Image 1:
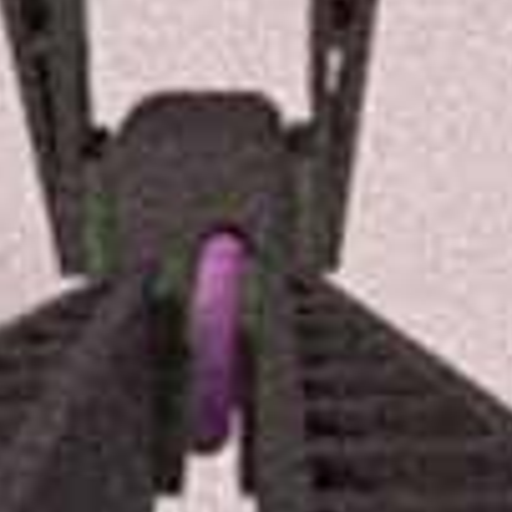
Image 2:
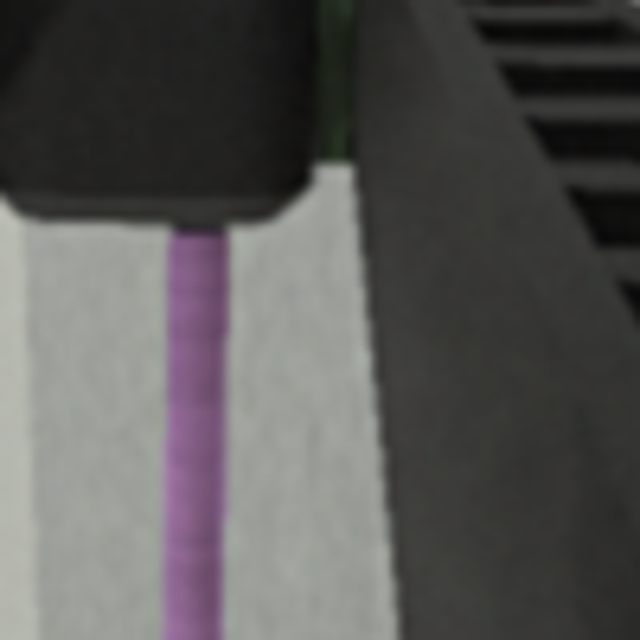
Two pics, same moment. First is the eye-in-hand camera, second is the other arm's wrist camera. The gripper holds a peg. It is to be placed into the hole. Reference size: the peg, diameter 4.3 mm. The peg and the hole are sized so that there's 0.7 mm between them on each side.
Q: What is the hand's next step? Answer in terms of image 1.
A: It's lined up and straight, so push it straight in.
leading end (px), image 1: (224, 253)
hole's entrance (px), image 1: (225, 248)
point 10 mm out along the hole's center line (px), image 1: (223, 266)
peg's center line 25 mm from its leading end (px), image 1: (218, 303)
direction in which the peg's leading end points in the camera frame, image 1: [0.01, -0.18, 0.98]
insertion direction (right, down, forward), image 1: [0.01, -0.18, 0.98]
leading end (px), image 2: (199, 230)
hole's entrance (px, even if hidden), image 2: (200, 188)
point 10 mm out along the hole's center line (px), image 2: (197, 330)
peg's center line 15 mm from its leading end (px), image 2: (195, 443)
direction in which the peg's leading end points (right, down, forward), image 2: [0.02, -1.00, -0.04]
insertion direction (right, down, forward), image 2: [0.02, -1.00, -0.04]
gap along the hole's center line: 3.0 mm
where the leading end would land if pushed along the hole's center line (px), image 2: (200, 188)
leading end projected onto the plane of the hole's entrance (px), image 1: (225, 248)
